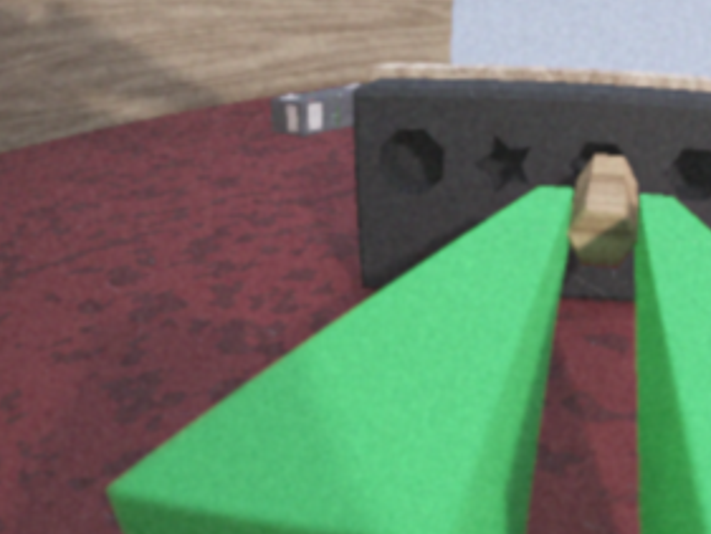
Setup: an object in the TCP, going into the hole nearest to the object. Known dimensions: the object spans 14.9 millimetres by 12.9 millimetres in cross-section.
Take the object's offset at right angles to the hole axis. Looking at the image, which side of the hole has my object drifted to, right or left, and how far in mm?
Right, 1.8 mm
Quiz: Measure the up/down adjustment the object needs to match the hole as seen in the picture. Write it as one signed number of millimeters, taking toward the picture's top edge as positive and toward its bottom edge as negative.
+2.5 mm
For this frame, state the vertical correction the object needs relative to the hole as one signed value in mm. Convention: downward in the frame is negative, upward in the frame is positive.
+2.5 mm
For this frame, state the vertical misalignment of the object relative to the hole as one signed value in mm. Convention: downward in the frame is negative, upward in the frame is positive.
-2.5 mm
